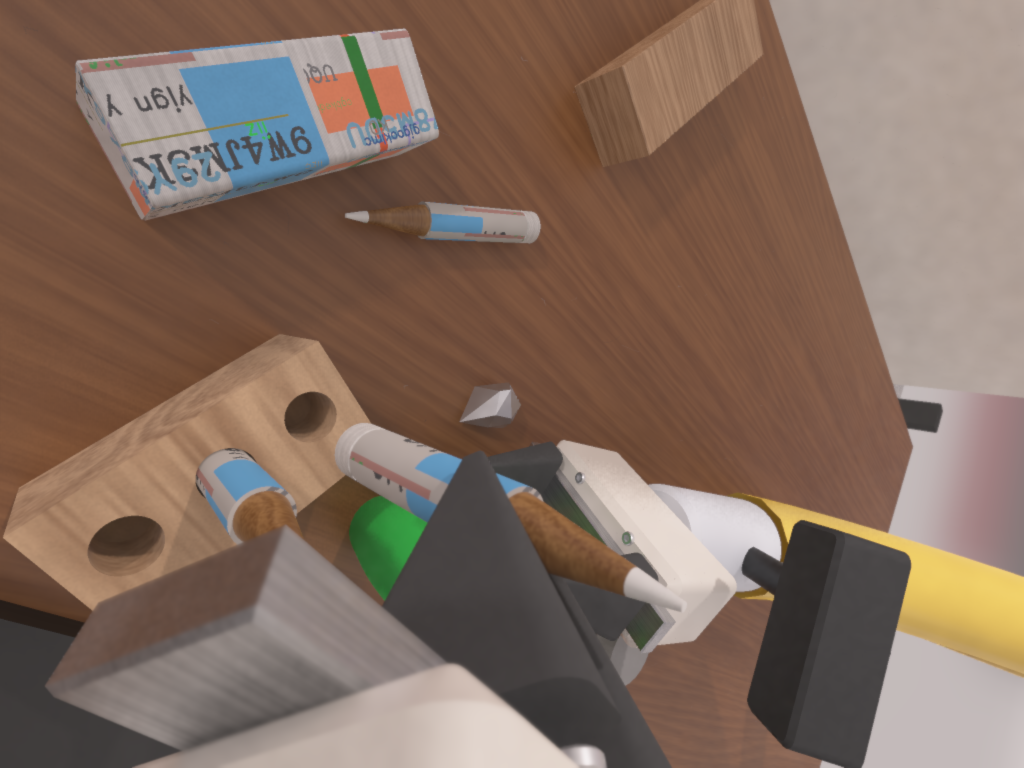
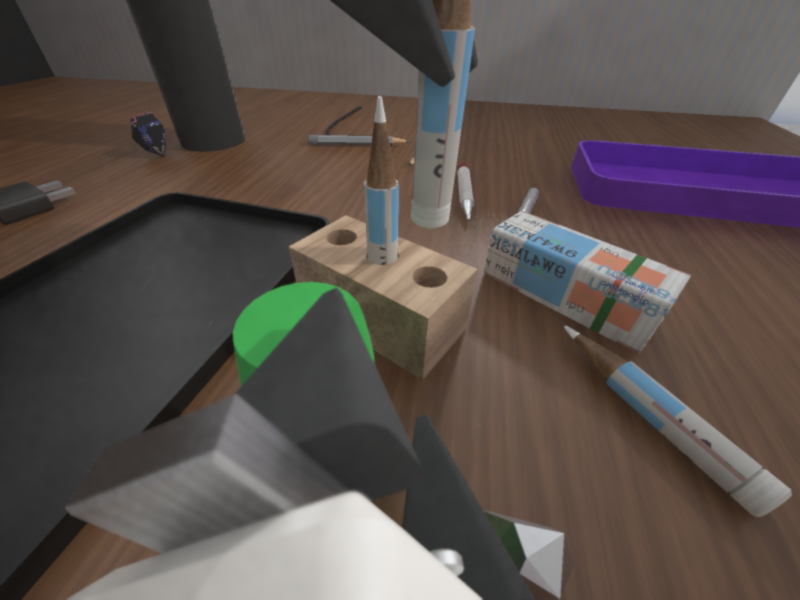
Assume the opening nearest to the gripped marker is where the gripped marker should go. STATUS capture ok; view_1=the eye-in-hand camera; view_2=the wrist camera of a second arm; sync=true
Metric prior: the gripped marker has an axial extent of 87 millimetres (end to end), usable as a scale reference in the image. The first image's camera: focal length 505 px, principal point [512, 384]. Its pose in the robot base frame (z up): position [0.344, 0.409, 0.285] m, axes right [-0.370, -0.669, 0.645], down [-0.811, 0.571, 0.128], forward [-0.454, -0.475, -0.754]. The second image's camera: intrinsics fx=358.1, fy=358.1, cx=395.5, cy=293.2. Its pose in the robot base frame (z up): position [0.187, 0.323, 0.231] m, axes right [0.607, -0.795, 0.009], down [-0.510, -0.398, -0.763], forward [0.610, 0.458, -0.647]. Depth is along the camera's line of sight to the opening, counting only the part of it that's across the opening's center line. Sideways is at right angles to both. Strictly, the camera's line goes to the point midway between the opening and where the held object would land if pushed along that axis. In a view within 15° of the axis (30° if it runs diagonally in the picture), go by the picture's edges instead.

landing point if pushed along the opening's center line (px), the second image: [424, 281]
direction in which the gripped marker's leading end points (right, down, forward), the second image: [-0.02, 0.72, 0.69]
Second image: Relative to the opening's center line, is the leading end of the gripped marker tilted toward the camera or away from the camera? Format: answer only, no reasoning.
away
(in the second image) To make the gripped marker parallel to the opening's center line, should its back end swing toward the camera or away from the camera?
away
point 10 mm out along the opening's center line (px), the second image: [431, 257]
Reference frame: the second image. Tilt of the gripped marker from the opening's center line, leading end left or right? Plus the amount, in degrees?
left, 1°
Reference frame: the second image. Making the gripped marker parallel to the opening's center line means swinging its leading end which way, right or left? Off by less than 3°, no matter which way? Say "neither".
neither
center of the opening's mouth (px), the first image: [311, 417]
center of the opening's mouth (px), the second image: [429, 276]
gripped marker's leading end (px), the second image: [429, 219]
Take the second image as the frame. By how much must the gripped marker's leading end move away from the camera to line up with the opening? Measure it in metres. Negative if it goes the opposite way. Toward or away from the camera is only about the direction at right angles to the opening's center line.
0.0033
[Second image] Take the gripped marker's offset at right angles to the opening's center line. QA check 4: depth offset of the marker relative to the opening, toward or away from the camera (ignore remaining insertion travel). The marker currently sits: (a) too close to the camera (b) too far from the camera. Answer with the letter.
a
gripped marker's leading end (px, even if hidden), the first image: [359, 449]
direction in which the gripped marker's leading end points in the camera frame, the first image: [-0.69, -0.14, 0.71]
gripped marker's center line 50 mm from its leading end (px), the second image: [444, 58]
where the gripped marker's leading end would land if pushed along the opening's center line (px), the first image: [318, 427]
